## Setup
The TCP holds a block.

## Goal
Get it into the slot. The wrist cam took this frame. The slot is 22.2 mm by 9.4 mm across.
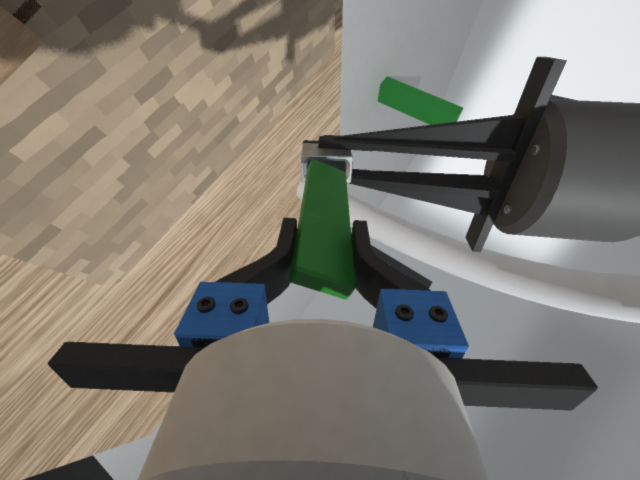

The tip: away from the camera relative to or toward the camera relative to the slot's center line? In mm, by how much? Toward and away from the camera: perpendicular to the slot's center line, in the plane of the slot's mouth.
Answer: 2 mm toward
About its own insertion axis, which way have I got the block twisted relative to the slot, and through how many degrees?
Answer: Clockwise, through 21.2 degrees.
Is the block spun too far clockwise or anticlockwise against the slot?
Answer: clockwise
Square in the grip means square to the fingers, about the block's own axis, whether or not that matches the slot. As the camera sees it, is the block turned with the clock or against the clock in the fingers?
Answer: with
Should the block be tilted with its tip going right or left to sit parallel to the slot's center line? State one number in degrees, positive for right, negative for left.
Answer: -2.1
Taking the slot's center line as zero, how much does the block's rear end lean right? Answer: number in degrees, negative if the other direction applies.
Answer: -2.1
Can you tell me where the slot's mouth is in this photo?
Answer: (326, 170)
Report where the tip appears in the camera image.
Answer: (326, 170)
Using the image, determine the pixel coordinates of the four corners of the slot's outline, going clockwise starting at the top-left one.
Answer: (306, 161), (347, 162), (345, 178), (306, 177)
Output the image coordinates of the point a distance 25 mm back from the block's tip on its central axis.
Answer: (325, 192)
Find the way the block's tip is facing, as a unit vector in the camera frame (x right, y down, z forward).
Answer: [0.03, -0.60, 0.80]
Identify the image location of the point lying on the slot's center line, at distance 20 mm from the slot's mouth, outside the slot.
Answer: (327, 186)
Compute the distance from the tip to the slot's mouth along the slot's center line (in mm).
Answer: 5
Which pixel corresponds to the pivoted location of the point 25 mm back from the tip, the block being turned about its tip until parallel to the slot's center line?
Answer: (327, 192)
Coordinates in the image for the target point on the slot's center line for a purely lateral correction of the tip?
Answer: (326, 174)
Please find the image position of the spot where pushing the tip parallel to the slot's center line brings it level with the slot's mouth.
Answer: (326, 166)
